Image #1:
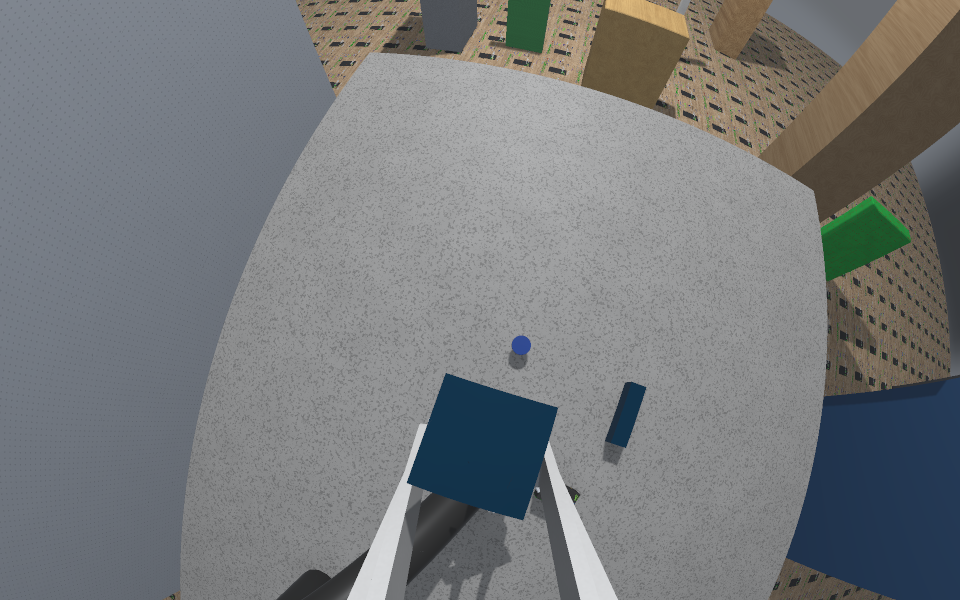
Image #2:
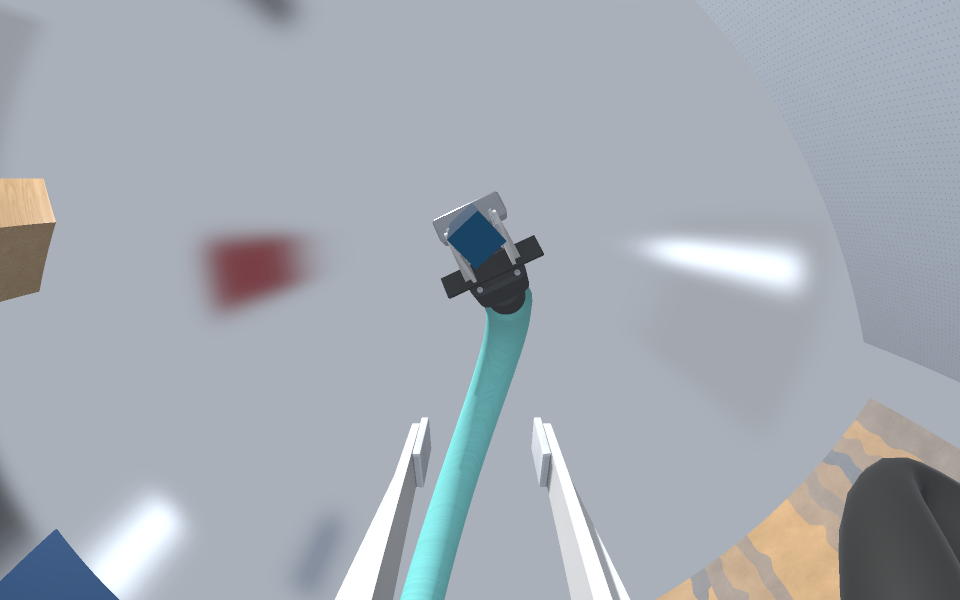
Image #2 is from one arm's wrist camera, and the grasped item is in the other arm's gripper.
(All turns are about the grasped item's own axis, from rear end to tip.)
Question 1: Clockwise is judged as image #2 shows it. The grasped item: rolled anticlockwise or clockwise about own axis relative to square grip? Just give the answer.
anticlockwise
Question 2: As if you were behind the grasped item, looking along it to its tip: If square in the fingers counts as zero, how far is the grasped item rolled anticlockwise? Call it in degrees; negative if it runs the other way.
-18
